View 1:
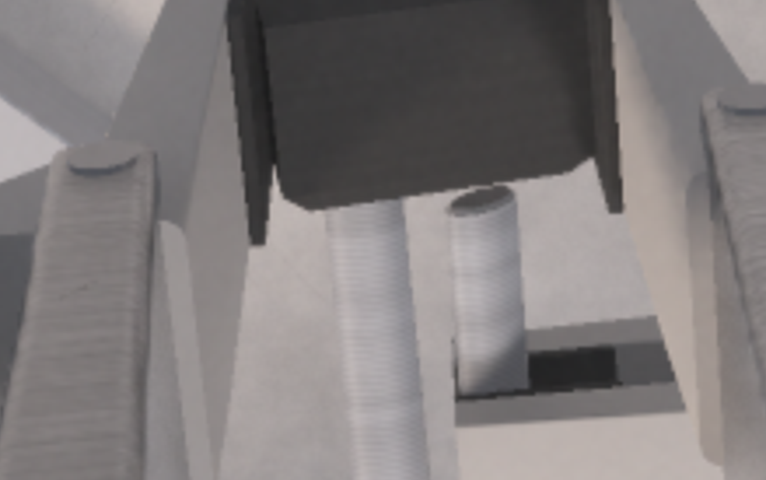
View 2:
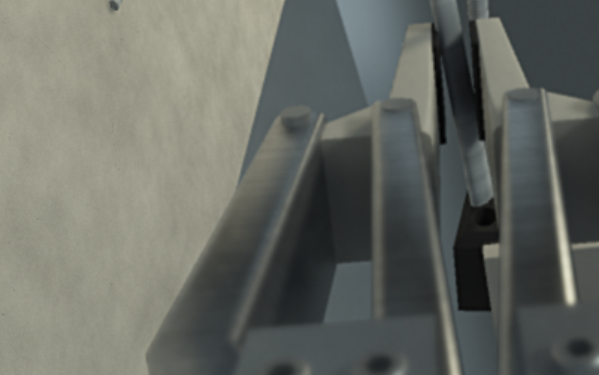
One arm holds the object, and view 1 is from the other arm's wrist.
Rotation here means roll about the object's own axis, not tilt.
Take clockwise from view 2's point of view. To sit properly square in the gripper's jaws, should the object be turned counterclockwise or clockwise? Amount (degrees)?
Counterclockwise, 30°
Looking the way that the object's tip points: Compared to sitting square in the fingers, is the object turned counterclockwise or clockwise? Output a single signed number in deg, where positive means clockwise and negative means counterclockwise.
30
